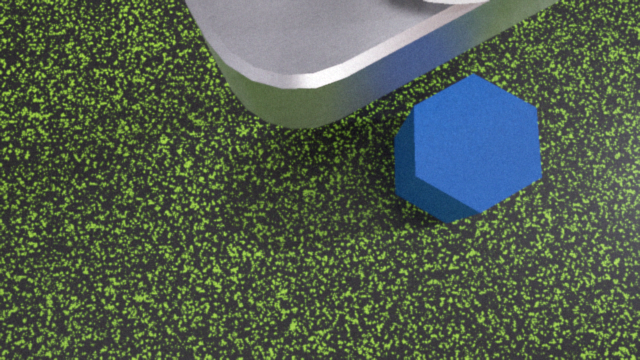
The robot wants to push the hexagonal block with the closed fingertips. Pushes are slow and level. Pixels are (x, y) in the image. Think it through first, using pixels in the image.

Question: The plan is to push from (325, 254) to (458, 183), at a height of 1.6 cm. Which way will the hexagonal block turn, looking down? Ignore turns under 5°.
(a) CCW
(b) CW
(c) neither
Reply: Center of mass: (458, 155)
Looking along the push, its line passes 1.0 cm right of the center of mass.
Pushing on the right turns it counterclockwise.
Answer: a
